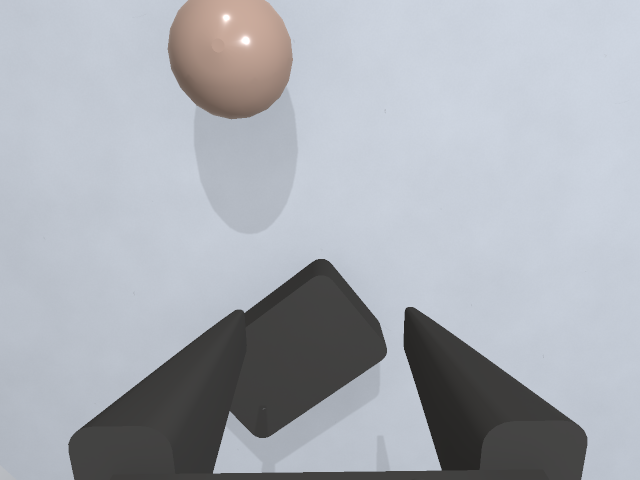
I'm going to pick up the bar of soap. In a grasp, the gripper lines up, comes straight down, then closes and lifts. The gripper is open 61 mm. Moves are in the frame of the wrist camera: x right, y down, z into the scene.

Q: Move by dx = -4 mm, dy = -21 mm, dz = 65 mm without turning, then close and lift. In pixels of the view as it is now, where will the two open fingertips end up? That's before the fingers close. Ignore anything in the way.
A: (259, 264) and (372, 263)

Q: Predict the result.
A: It slips out of the fingers as they lift.

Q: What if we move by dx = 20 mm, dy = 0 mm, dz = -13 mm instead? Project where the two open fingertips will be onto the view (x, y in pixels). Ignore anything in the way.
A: (295, 337) and (467, 335)

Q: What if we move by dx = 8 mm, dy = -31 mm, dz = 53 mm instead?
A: (279, 247) and (399, 245)

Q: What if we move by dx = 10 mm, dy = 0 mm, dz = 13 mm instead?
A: (274, 323) and (421, 321)

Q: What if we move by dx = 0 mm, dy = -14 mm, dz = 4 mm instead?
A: (247, 291) and (401, 289)

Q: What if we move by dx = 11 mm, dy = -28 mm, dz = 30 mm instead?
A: (280, 255) and (414, 253)

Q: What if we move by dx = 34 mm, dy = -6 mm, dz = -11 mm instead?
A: (335, 319) and (505, 317)

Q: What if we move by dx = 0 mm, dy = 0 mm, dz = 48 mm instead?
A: (262, 309) and (384, 307)

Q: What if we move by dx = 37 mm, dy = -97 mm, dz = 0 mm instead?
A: (340, 78) and (499, 75)
